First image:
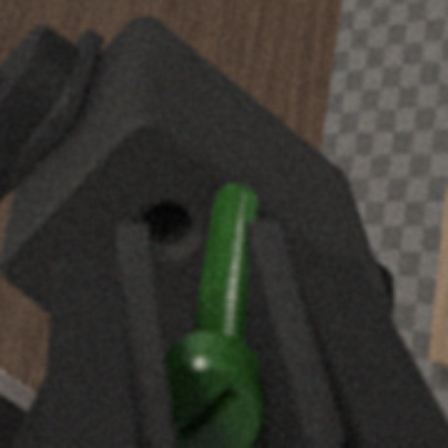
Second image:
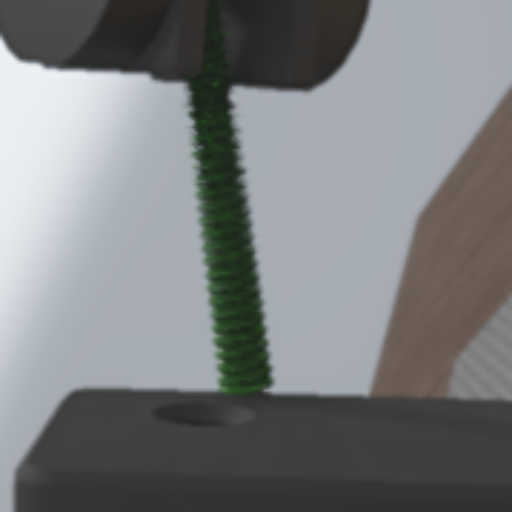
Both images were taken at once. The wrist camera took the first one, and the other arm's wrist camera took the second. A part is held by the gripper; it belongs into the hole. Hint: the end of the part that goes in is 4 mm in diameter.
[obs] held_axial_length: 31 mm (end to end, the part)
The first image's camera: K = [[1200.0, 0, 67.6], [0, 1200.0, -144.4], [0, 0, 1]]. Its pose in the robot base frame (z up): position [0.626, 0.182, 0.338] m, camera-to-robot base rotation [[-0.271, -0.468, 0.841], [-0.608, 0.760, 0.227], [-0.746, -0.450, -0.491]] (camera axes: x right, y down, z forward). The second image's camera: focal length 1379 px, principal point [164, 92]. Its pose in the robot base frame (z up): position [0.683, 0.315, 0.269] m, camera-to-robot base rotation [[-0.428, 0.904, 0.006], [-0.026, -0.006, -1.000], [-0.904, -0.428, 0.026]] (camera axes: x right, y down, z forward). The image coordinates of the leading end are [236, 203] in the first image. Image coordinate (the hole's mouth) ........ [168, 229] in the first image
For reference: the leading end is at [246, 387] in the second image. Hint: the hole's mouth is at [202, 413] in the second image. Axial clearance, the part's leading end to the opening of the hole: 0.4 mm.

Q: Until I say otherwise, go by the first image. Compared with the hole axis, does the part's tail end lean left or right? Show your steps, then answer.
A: Leading end at [236, 203]
30 mm back along its center line: [209, 408]
If it were straight, that would be at [270, 435]
The difference has a component of 58.7 px left
At about 14.94 px/mm, that's 58.7 / 14.94 = 3.9 mm
Its tail end leans asin(3.9 / 30) = 7° that way, so its leading end points right
Answer: Left
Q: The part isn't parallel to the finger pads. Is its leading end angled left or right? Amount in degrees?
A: Right, 12°
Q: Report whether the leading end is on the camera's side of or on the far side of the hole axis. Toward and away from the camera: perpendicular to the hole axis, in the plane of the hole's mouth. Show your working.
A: The first image: leading end at [236, 203], hole at [168, 229]
The second image: leading end at [246, 387], hole at [202, 413]
Let g be the gap along the axis, d the offset away from the first image's camera, and s the offset to the right in the first image
s ≈ 6.5 mm
In the first image it looks -2.2 mm out along the axis: 0.52 g + 0.85 d - 0.05 s = -2.2
In the second image it looks 1.8 mm out along the axis: 0.98 g - 0.16 d + 0.15 s = 1.8
Solving: g = 0.4 mm, d = -2.5 mm
Answer: Camera's side
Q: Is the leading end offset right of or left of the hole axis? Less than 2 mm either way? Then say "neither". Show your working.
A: Leading end at [236, 203], hole at [168, 229]
Gap along the axis ≈ 0.4 mm
Pushed straight in, it lands at [236, 200]
Its miss has a component of 70.4 px right
Scale that way ≈ 10.88 px/mm
Offset = 70.4 / 10.88 = 6.5 mm
Answer: Right
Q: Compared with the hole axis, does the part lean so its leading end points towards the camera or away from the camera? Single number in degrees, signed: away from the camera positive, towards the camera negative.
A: 4
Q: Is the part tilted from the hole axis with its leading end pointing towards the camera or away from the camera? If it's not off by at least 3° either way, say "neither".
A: Away
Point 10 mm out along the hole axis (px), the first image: [170, 293]
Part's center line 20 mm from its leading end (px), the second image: [209, 93]
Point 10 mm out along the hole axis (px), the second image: [205, 254]
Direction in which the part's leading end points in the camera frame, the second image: [0.13, 0.99, 0.03]
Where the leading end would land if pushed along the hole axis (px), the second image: [246, 393]
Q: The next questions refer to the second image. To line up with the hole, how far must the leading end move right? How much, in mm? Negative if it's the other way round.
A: -2.8
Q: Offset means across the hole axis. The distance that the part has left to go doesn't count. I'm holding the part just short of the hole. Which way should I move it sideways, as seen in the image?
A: Left.
